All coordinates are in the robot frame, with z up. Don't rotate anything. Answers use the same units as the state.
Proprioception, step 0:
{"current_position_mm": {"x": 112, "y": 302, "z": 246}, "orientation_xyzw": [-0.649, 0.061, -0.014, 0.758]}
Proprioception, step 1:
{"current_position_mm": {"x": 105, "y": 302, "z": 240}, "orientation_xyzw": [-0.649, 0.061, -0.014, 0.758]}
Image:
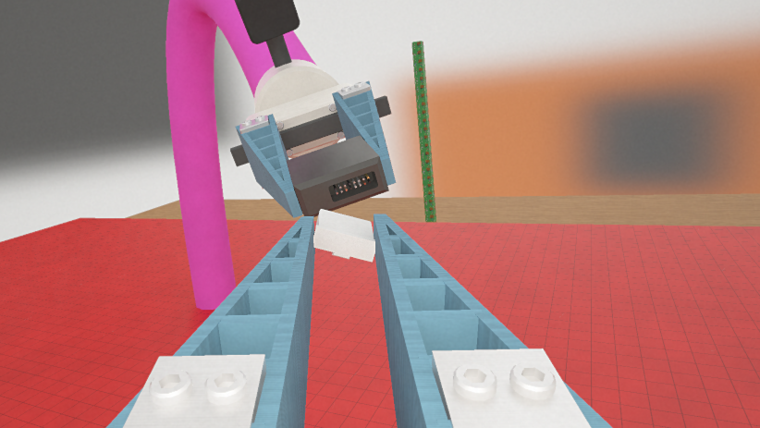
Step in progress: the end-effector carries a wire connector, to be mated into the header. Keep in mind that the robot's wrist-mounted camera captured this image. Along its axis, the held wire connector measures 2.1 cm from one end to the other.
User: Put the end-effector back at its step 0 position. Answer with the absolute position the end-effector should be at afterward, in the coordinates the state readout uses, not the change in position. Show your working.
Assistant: Now at {"x": 105, "y": 302, "z": 240}
Move by {"x": 7, "y": 0, "z": 6}
x: 105 + 7 = 112
y: 302 + 0 = 302
z: 240 + 6 = 246
Final answer: {"x": 112, "y": 302, "z": 246}
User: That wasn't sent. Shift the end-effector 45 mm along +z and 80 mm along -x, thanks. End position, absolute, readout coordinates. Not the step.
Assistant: {"x": 25, "y": 302, "z": 285}
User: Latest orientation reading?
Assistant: [-0.649, 0.061, -0.014, 0.758]
